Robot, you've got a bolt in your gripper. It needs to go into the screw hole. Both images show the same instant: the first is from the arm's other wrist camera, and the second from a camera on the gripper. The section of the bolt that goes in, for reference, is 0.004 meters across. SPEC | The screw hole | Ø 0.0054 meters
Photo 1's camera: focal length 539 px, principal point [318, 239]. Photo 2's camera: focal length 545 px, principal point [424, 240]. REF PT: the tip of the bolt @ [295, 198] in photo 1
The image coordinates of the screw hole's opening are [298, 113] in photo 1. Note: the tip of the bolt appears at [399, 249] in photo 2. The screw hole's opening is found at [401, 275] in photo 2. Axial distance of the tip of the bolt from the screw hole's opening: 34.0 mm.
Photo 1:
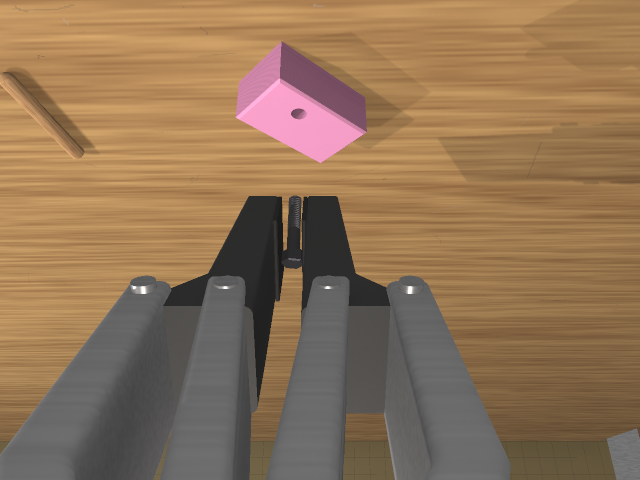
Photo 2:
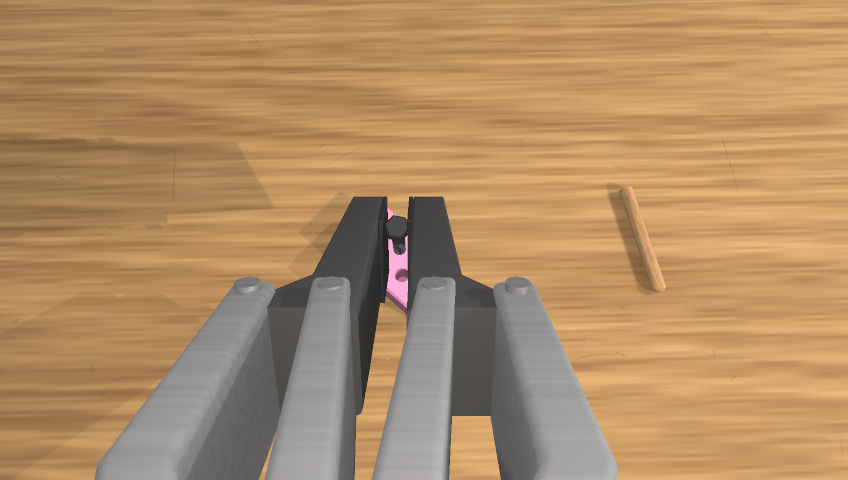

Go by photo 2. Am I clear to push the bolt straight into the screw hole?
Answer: Yes. It's lined up and straight, so push it straight in.
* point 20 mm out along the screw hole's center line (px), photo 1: [297, 161]
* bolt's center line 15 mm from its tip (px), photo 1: [293, 241]
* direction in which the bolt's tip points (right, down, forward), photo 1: [0.01, -0.88, 0.48]
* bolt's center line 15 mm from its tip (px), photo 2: [397, 234]
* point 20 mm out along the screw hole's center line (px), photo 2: [399, 261]
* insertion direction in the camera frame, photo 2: [0.00, 0.30, 0.95]
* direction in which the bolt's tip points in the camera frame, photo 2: [-0.01, 0.30, 0.95]
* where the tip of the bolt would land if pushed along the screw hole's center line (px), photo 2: [403, 275]
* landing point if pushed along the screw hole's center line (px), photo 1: [297, 113]
